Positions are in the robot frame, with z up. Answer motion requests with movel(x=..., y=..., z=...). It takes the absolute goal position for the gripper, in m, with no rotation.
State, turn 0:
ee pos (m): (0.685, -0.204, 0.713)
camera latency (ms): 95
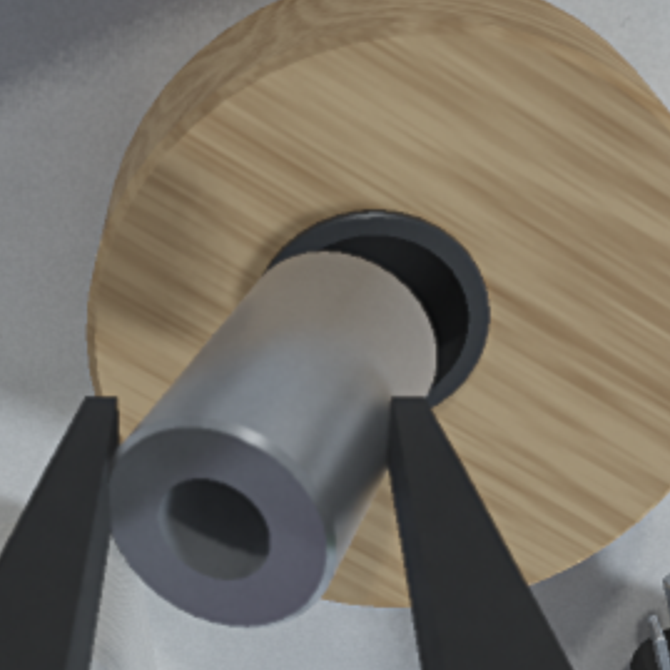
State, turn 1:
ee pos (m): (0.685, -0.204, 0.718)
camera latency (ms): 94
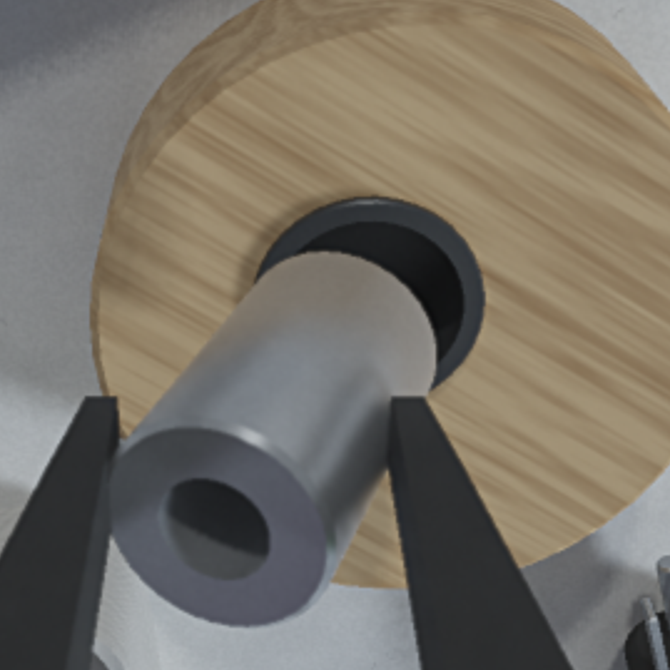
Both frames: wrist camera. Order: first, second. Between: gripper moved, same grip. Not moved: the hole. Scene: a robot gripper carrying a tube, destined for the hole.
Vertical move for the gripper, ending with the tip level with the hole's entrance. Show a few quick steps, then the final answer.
Now at (0.685, -0.204, 0.718)
Move by (0.000, 0.000, -0.016)
x: 0.685 + 0.000 = 0.685
y: -0.204 + 0.000 = -0.204
z: 0.718 - 0.016 = 0.702
Answer: movel(x=0.685, y=-0.204, z=0.702)
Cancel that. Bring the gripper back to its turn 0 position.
movel(x=0.685, y=-0.204, z=0.713)
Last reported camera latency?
94 ms
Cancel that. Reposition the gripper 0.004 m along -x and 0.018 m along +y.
movel(x=0.681, y=-0.186, z=0.718)
